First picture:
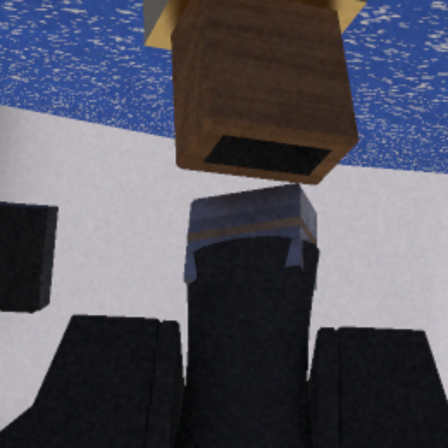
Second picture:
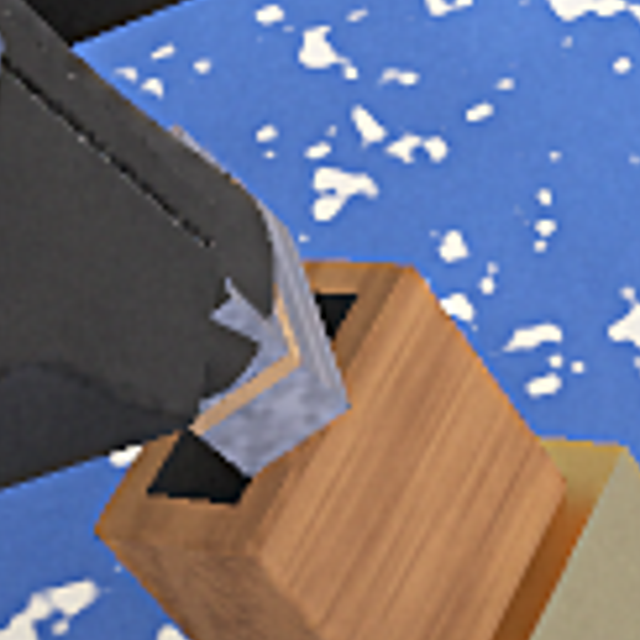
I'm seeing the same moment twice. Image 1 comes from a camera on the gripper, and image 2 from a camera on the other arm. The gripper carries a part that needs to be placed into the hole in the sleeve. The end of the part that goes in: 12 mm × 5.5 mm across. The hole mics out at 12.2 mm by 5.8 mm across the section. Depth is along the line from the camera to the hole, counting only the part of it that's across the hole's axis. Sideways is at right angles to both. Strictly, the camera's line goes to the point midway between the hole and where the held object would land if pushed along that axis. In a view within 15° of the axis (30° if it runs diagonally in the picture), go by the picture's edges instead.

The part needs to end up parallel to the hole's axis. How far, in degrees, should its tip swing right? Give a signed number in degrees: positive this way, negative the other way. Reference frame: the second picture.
-8
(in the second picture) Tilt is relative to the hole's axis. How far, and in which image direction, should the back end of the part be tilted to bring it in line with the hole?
8° to the right
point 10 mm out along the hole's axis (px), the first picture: (277, 246)
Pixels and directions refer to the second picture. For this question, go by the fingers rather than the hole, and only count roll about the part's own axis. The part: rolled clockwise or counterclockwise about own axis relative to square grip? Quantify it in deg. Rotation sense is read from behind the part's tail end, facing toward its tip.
counterclockwise, 21°
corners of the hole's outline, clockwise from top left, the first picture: (223, 134), (332, 149), (308, 175), (202, 162)
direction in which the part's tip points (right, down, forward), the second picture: [0.51, 0.58, 0.63]
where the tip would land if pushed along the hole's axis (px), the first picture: (251, 173)
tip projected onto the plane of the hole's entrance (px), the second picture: (313, 402)
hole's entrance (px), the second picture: (253, 393)
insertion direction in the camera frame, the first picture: [-0.10, -0.81, 0.58]
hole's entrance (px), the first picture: (267, 156)
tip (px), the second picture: (274, 353)
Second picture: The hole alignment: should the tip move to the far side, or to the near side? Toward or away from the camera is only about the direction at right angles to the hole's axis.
far side
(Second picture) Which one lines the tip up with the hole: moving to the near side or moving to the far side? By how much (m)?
far side, 0.003 m
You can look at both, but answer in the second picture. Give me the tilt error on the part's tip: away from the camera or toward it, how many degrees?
Away from the camera, 3°
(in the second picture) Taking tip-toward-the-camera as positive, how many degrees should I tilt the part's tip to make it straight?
3 degrees
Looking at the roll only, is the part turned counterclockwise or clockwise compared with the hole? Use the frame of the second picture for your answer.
counterclockwise
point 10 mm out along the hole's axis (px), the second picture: (142, 253)
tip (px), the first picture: (254, 203)
